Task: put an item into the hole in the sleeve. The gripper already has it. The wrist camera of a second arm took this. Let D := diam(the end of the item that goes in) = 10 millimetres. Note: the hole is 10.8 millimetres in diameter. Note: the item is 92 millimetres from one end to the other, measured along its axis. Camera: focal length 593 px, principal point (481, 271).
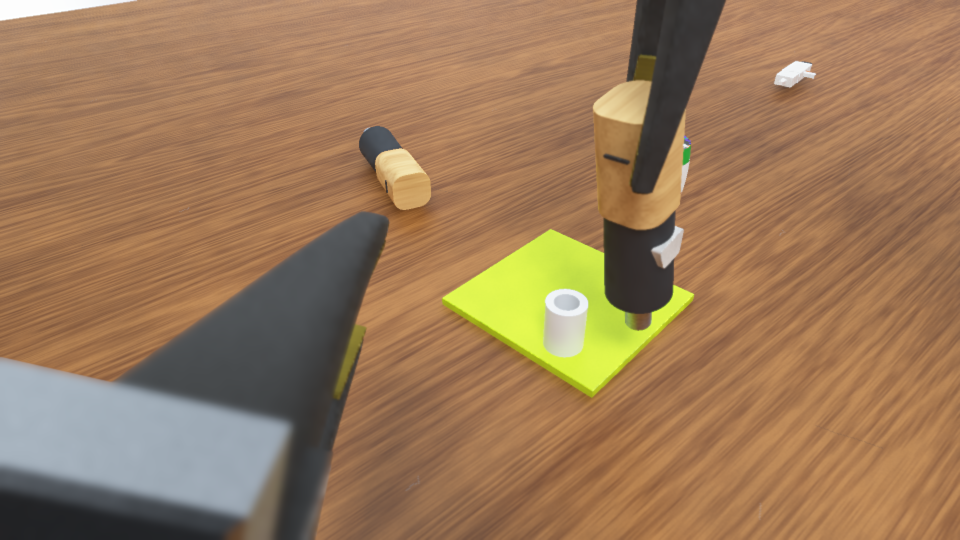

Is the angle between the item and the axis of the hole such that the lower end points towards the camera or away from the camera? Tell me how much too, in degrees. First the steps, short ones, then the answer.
If it were straight, the item would be seen about 50° from end-on
It's seen about 42° from end-on
Its upper end leans 50 - 42 = 8° towards the camera, so its lower end points away from the camera
Final answer: Away, 8°
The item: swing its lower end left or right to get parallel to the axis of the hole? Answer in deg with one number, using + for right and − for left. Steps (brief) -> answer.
Lower end at (638, 321)
50 mm back along its center line: (638, 218)
If it were straight, that would be at (659, 208)
The difference has a component of 19.8 px left
At about 3.12 px/mm, that's 19.8 / 3.12 = 6.3 mm
Its upper end leans asin(6.3 / 50) = 7° that way, so its lower end points right
Final answer: -7
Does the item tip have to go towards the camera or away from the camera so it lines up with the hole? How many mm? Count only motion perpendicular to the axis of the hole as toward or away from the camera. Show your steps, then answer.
Lower end at (638, 321), hole at (566, 302)
Gap along the axis ≈ 1.4 mm
Pushed straight in, it lands at (637, 324)
Its miss has a component of 11.5 px towards the camera
Scale that way ≈ 1.61 px/mm
Offset = 11.5 / 1.61 = 7.1 mm
Final answer: Away, 7.1 mm
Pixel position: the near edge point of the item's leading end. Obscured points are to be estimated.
(637, 330)
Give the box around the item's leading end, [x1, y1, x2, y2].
[625, 312, 650, 330]
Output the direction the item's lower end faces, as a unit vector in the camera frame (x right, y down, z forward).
[0.17, 0.73, 0.66]
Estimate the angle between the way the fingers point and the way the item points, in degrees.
17°
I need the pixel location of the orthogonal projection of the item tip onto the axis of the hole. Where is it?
(567, 299)
